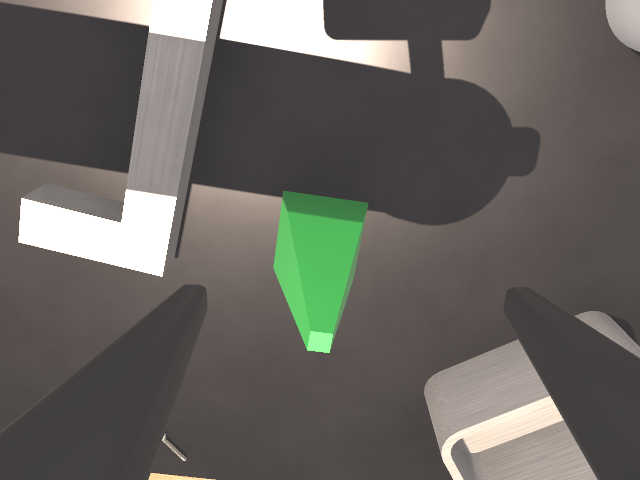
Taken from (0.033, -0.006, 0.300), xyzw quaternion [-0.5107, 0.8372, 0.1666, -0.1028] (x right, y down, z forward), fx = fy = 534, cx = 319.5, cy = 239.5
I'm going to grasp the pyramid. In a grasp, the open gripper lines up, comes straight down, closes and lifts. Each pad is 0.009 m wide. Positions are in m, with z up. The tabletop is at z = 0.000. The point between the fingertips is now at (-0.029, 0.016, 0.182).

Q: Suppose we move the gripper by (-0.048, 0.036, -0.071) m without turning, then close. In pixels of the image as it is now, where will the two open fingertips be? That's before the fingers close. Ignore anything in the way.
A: (227, 341) and (406, 342)

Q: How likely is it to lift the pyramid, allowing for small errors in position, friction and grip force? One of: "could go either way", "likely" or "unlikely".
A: likely

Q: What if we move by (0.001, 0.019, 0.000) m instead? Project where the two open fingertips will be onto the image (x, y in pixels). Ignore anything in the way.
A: (140, 324) and (432, 326)

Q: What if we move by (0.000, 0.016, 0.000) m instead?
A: (155, 323) and (447, 325)
